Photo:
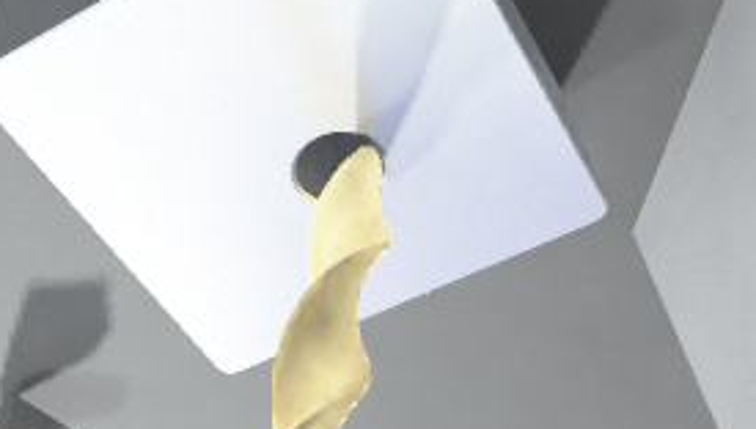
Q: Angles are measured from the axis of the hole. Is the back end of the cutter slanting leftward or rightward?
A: It slants leftward.
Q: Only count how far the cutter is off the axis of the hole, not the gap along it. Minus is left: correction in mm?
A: -3.1 mm
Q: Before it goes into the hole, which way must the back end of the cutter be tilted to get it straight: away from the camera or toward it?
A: The back end must be tilted 9° away from the camera.
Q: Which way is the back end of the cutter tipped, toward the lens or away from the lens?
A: Toward the lens
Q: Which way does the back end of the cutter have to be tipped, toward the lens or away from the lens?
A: Away from the lens
